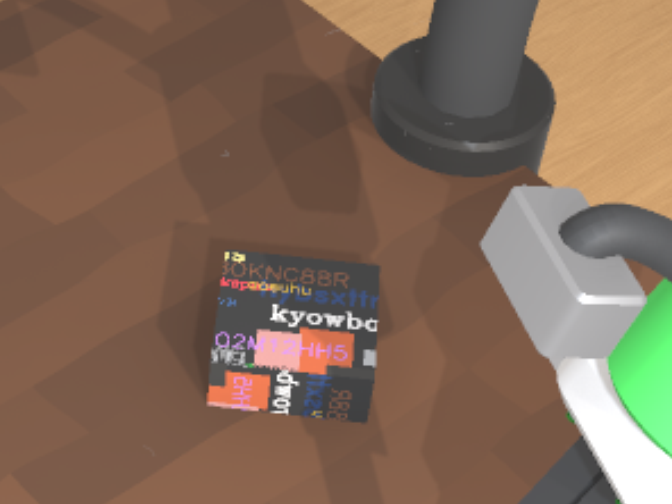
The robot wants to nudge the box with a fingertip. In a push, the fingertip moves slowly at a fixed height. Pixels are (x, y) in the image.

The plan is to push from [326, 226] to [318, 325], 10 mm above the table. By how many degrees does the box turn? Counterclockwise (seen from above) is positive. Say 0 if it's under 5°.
-8
